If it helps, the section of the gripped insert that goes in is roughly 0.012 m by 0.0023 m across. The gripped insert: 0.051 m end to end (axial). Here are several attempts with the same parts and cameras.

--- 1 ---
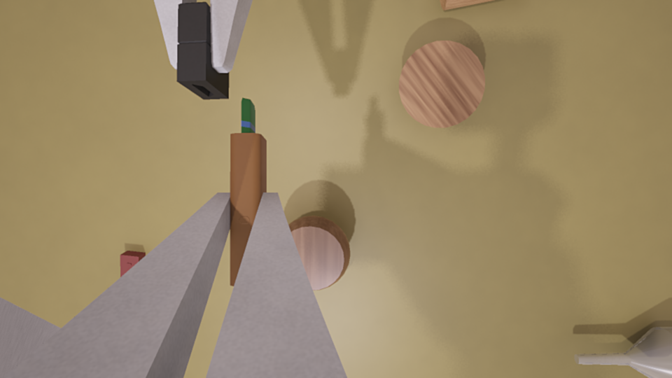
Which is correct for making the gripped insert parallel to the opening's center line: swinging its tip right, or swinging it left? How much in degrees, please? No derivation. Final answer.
1° right
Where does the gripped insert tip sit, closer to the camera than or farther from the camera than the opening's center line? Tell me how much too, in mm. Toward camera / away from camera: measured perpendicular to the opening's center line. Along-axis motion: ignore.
14.0 mm closer
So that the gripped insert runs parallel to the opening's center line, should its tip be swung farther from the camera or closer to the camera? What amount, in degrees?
1° farther
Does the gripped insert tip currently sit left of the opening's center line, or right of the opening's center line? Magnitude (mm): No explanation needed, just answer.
13.0 mm right
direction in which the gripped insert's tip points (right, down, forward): [-0.01, -1.00, 0.05]

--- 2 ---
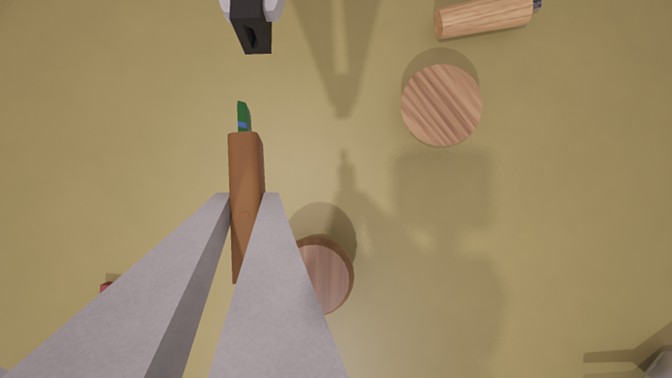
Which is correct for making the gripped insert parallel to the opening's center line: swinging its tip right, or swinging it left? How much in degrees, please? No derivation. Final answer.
4° right
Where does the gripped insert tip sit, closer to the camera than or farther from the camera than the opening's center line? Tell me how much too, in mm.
1.1 mm farther
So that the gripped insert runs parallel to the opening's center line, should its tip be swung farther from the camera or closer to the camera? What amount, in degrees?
1° farther
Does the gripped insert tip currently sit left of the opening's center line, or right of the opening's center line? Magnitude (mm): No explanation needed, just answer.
1.4 mm left
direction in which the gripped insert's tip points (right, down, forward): [-0.09, -0.98, 0.20]

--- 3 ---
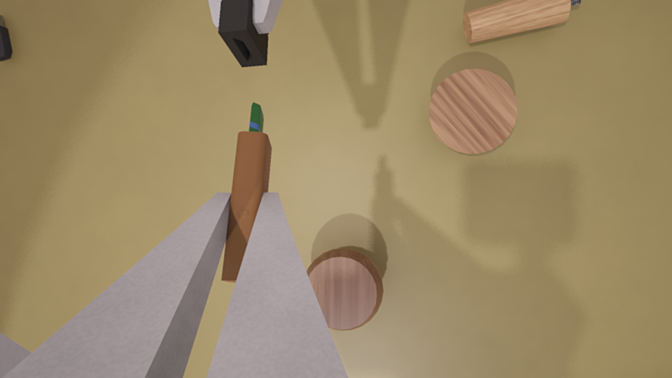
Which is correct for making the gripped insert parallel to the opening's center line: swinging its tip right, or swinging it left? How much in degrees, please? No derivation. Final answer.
2° left
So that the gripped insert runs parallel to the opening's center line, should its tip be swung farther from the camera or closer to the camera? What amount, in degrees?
0°
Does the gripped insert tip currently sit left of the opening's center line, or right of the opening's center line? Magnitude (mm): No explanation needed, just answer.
5.6 mm right
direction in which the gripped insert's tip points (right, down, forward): [0.04, -0.96, 0.27]

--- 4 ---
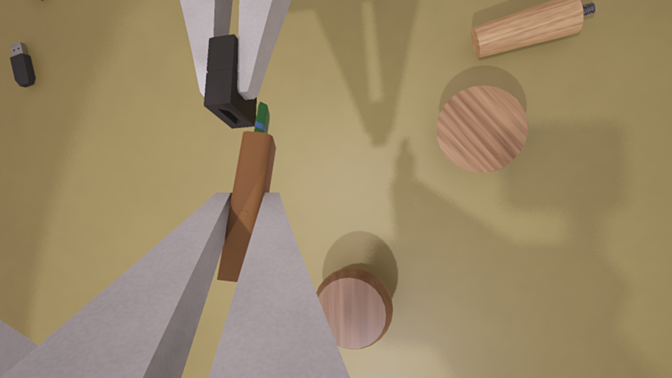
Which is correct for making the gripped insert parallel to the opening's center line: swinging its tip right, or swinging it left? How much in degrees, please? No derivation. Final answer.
6° left
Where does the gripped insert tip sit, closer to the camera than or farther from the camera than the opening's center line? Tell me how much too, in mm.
11.2 mm closer
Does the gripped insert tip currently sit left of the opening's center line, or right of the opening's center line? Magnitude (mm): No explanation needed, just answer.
10.3 mm right
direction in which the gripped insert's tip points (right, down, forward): [0.11, -0.96, 0.24]

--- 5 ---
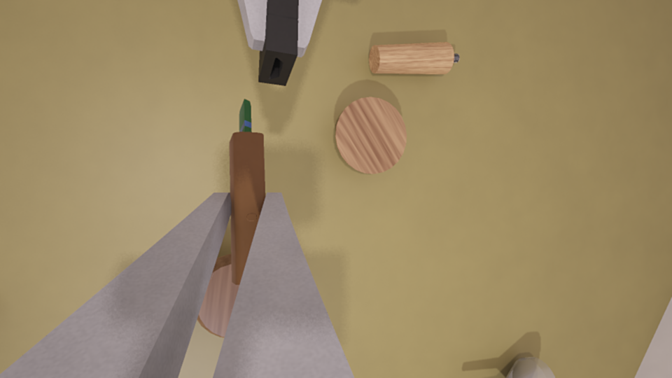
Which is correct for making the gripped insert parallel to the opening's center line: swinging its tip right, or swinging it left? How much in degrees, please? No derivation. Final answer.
4° right
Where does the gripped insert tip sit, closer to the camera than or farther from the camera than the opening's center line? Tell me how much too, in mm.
2.7 mm farther
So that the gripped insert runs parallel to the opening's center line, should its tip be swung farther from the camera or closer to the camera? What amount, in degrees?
5° farther
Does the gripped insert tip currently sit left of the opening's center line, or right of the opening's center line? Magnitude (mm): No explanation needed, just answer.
8.7 mm left
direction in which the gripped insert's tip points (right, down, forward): [-0.05, -0.99, 0.13]

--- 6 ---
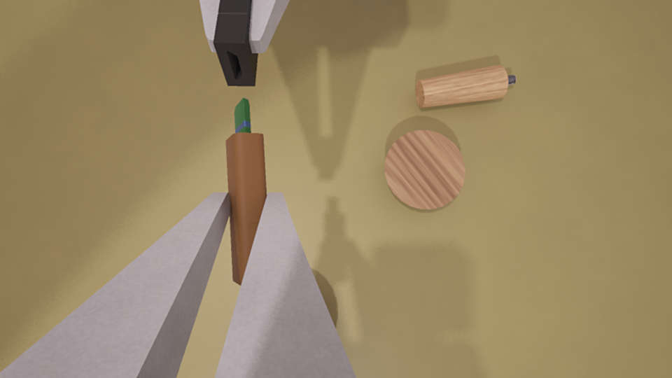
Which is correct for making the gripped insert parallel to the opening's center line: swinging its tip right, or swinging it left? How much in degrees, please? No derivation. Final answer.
9° right
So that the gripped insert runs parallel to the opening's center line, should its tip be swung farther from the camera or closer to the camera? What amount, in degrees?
20° farther
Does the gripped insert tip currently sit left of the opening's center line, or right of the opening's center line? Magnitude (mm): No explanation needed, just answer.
3.0 mm right
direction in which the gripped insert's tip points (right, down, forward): [-0.06, -1.00, 0.05]
